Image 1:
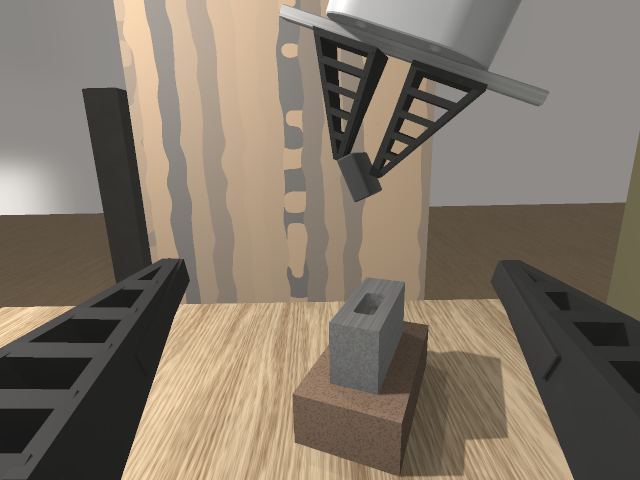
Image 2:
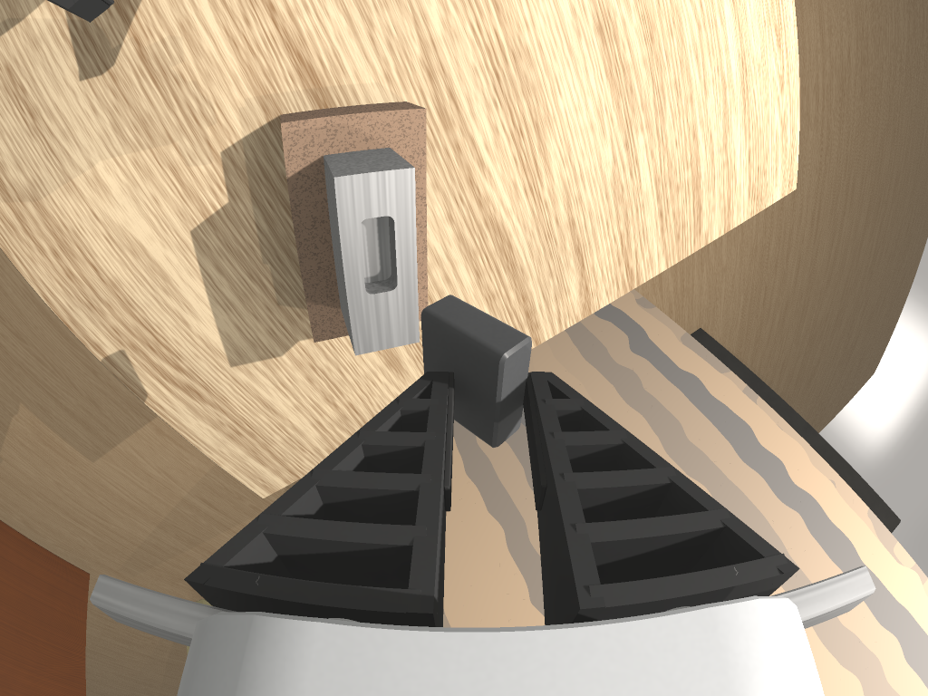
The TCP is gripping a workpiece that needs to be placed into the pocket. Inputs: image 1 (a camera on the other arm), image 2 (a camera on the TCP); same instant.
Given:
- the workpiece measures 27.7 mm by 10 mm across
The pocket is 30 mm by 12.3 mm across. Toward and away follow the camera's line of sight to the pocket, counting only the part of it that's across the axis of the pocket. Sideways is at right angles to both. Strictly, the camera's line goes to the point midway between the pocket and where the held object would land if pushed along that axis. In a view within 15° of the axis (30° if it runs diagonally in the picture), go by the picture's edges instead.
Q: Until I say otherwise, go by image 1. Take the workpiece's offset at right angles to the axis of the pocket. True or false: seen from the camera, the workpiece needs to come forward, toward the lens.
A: False
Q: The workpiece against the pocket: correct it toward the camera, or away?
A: away
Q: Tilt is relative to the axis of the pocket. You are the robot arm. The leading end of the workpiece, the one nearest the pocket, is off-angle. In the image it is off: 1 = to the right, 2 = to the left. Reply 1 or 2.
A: 1
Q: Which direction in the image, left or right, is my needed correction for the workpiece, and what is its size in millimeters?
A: Right, 1.1 mm
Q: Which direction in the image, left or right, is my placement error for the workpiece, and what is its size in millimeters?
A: Left, 1.1 mm
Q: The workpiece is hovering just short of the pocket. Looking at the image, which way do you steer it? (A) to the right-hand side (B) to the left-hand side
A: A
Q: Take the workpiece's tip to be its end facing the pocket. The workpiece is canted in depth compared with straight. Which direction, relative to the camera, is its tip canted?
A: Toward the camera
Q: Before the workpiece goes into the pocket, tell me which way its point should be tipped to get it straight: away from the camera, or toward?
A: Away
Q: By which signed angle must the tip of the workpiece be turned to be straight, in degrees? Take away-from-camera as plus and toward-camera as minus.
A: +7.2°
